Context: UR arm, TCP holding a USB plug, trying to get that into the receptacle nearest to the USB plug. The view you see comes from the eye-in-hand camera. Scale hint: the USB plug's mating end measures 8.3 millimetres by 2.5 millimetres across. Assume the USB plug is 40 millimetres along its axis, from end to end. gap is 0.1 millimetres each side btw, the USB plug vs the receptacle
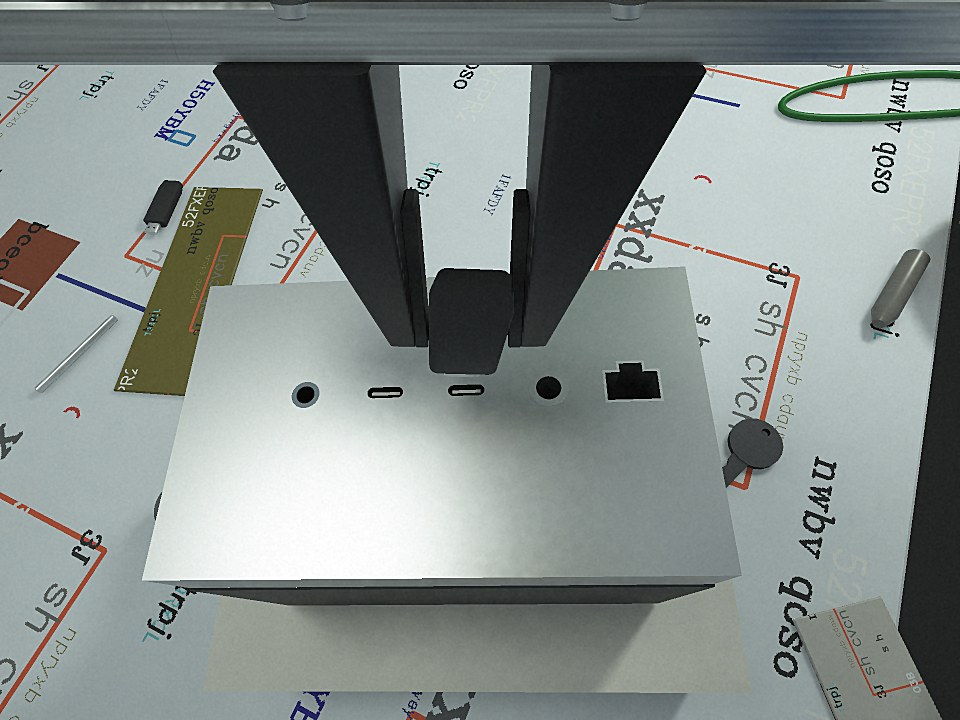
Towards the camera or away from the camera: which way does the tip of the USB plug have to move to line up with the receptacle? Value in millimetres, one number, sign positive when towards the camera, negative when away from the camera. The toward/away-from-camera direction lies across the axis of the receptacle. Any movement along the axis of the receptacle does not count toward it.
0.0
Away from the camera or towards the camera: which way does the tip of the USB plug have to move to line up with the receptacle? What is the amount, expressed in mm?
0.0 mm
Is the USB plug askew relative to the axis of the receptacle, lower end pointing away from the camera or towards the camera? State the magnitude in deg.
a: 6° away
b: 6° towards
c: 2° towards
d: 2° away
a
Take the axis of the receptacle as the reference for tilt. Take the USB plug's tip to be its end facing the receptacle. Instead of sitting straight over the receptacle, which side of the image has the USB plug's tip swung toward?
Left
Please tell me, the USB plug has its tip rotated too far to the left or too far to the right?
Too far to the left.
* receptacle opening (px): [466, 390]
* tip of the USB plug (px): [461, 371]
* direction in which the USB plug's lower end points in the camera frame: [-0.08, 0.36, 0.93]
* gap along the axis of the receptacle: 10.3 mm
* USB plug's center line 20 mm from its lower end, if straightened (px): [450, 327]
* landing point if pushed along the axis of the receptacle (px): [466, 390]
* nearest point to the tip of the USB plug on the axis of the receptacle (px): [461, 371]
